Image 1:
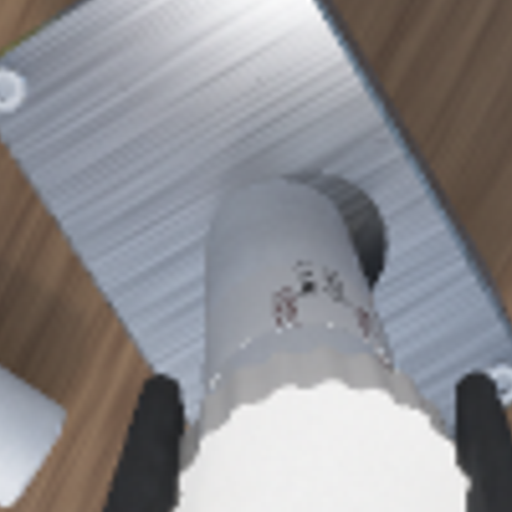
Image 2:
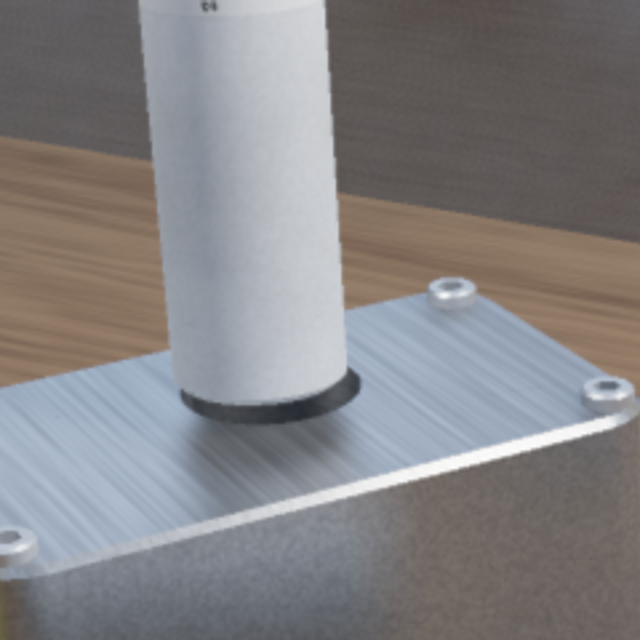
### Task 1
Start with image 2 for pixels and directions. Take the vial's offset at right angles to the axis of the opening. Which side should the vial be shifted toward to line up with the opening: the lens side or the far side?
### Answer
the far side
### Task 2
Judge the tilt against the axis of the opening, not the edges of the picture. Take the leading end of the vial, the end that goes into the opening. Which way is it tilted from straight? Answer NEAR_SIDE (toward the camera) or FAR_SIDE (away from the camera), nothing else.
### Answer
NEAR_SIDE
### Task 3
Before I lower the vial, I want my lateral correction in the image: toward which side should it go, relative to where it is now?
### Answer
The right.
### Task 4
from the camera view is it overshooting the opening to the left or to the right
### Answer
to the left
